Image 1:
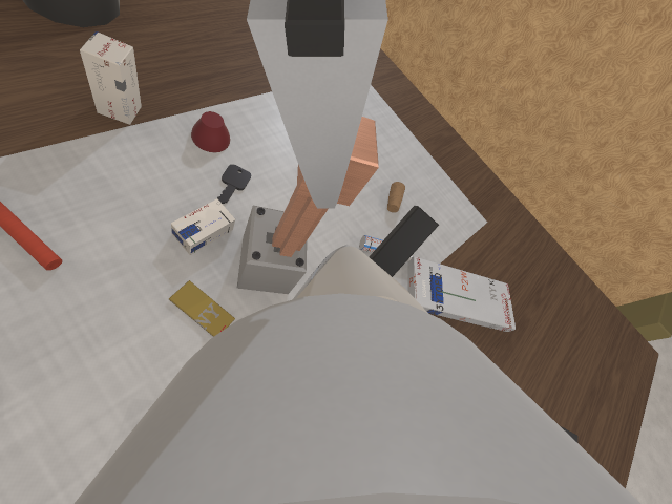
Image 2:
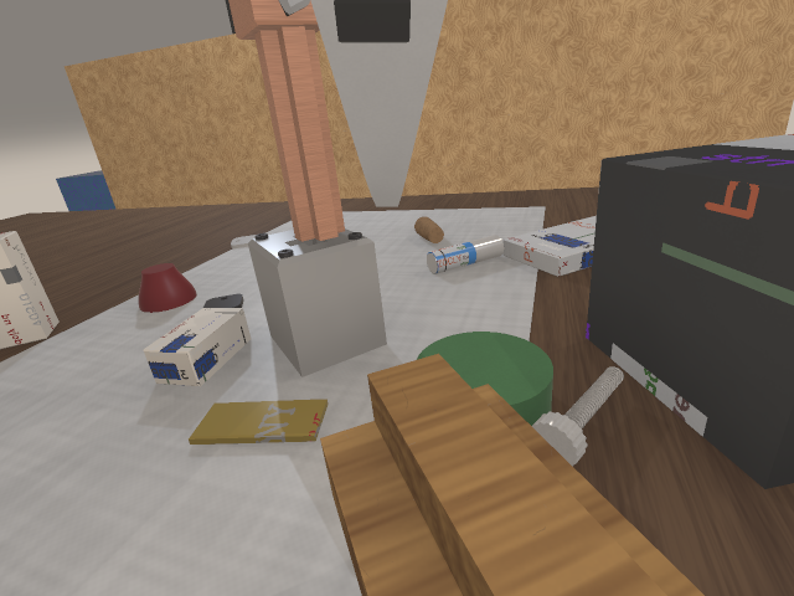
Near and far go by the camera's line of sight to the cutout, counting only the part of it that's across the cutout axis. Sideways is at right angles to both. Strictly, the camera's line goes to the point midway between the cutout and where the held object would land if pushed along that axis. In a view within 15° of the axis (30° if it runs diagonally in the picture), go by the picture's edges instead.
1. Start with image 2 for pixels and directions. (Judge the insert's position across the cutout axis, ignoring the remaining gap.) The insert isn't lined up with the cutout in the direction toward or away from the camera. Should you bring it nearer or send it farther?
Farther
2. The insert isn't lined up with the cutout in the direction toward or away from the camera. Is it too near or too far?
Too near
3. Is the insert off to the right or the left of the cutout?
It's off to the right.
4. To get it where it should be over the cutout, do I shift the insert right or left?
left
